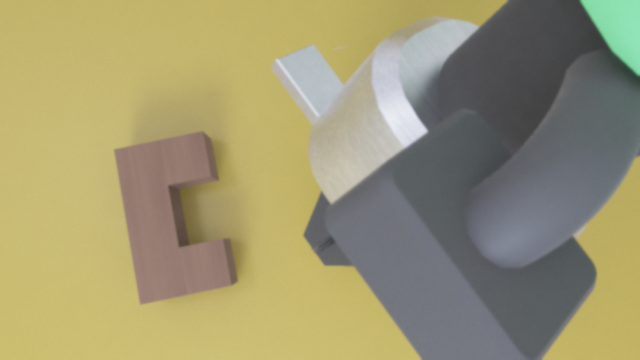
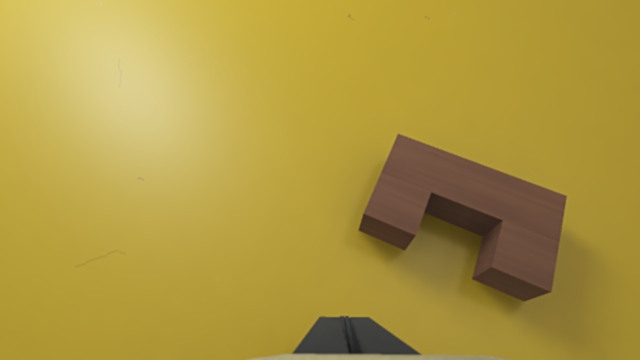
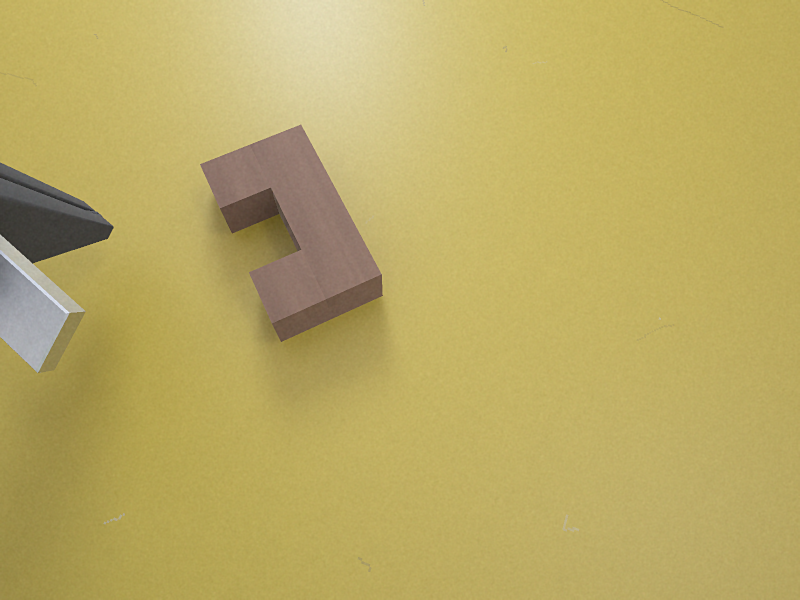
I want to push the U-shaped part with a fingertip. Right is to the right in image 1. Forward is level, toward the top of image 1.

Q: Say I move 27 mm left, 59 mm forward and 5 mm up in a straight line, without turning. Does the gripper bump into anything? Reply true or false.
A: false
